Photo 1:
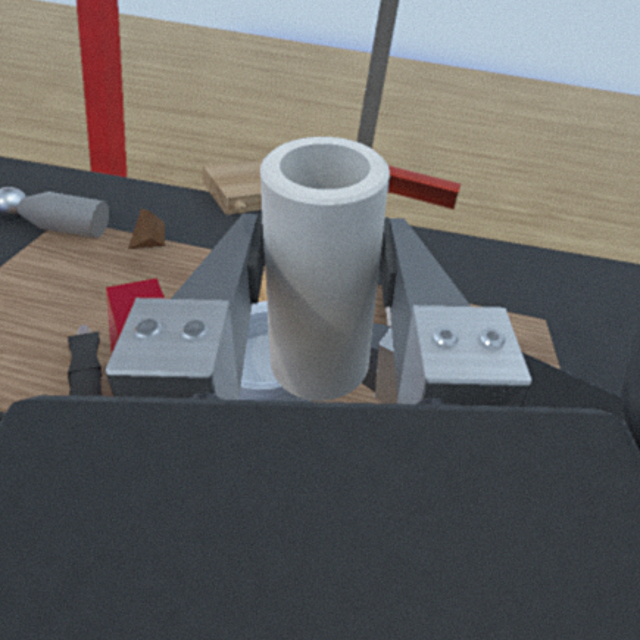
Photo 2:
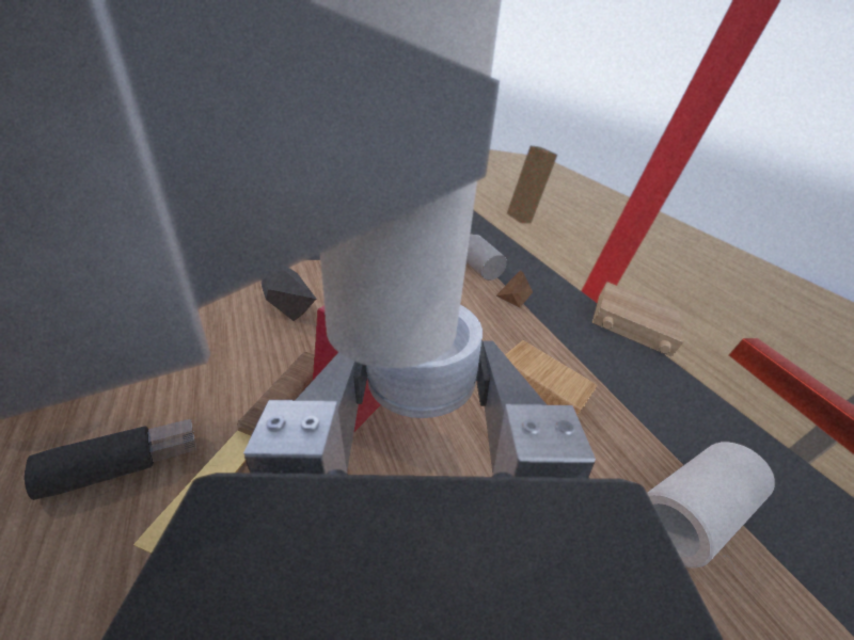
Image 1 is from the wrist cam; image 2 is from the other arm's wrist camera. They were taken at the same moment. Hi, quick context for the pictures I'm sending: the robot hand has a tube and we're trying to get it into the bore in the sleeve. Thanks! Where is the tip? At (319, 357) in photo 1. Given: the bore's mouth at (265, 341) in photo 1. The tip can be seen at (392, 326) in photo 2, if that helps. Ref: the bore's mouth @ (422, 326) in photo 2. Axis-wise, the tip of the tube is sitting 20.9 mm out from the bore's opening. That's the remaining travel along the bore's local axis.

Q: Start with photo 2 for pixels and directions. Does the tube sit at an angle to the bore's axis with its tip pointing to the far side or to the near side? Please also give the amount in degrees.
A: Near side, 2°

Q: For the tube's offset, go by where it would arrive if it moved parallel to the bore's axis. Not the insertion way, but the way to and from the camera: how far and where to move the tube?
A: 28 mm farther from the camera

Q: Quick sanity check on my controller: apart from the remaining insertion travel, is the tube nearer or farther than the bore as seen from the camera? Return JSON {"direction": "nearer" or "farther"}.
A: {"direction": "nearer"}
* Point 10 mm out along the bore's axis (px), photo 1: (264, 323)
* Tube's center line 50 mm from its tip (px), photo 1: (323, 228)
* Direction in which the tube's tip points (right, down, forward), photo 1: [-0.03, 0.82, 0.57]
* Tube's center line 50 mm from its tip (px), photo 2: (398, 81)
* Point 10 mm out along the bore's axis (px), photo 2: (423, 301)
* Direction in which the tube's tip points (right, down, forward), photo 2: [-0.07, 0.83, 0.55]
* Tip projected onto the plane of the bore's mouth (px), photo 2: (394, 388)
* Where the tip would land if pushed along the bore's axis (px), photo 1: (318, 396)
